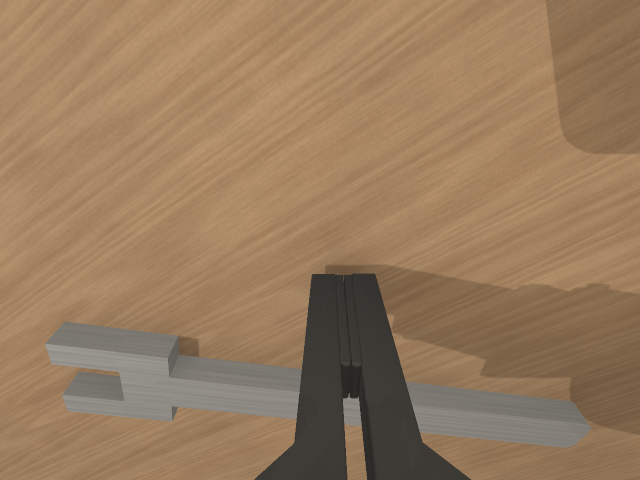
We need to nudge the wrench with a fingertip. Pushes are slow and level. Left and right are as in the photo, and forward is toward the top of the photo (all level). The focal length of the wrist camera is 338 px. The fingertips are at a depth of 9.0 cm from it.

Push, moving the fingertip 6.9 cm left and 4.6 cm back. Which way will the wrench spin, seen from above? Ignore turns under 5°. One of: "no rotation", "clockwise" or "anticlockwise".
anticlockwise

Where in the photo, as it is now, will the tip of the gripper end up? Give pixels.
(132, 397)

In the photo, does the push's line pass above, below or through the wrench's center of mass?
Above it
